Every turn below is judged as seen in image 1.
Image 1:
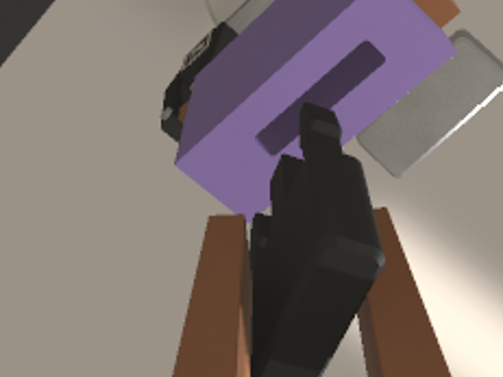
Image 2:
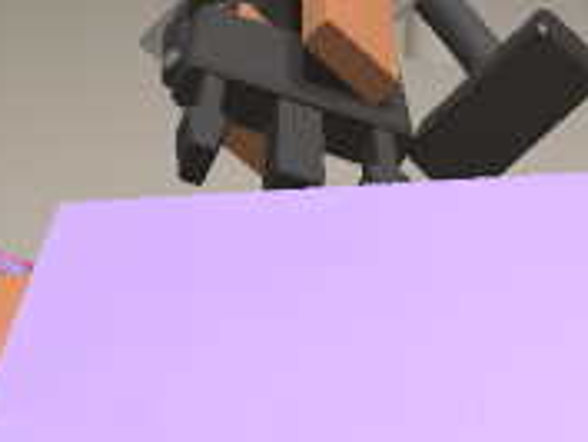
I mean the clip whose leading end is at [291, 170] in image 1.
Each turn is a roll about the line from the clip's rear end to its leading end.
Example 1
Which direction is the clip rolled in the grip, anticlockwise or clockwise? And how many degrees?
Clockwise, 24°
